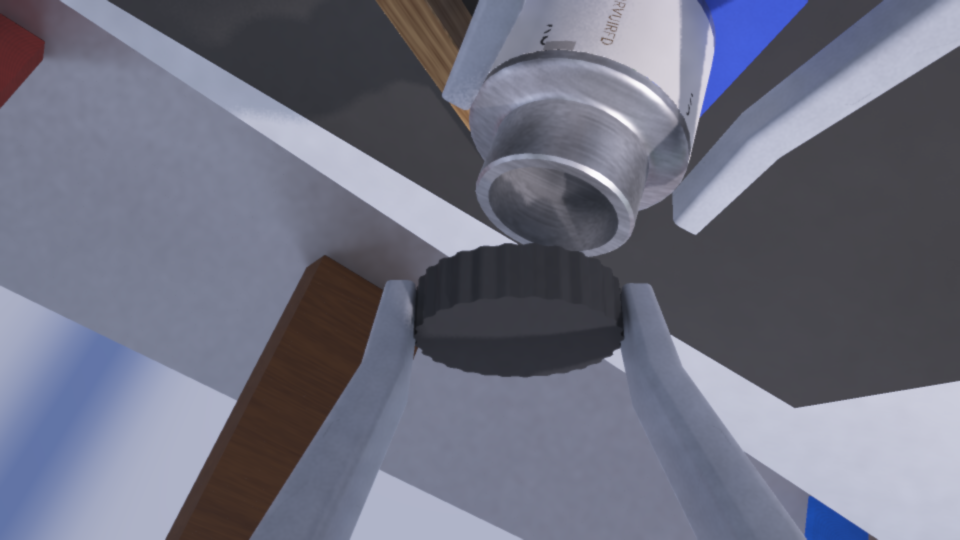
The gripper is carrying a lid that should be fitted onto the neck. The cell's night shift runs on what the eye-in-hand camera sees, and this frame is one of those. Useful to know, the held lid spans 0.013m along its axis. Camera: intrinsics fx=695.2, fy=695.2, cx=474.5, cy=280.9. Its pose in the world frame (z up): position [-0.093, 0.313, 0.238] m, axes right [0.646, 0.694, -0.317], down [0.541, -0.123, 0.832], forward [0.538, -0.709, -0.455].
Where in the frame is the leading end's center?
(517, 293)
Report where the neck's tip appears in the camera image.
(551, 212)
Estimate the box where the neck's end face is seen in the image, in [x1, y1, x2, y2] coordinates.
[478, 158, 629, 257]
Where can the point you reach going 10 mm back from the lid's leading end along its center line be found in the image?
(517, 330)
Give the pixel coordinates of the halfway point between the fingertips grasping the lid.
(517, 305)
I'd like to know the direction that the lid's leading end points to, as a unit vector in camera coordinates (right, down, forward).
[0.02, -0.89, 0.46]
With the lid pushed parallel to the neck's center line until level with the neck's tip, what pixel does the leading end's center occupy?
(546, 209)
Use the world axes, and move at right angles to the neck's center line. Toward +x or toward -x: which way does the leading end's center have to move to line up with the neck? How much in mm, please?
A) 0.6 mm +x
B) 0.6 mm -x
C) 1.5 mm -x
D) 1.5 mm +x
D
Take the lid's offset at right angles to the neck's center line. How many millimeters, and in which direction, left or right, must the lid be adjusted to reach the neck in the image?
1.6 mm, right
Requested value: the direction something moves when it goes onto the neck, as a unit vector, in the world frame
[0.00, 0.00, -1.00]
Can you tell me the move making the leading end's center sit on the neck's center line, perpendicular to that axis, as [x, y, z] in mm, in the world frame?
[1.5, 0.7, 0.0]
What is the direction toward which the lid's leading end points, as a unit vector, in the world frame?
[-0.22, -0.20, -0.95]
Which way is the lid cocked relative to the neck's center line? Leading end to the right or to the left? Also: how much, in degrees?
left, 17 degrees
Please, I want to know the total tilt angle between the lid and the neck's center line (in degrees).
17 degrees
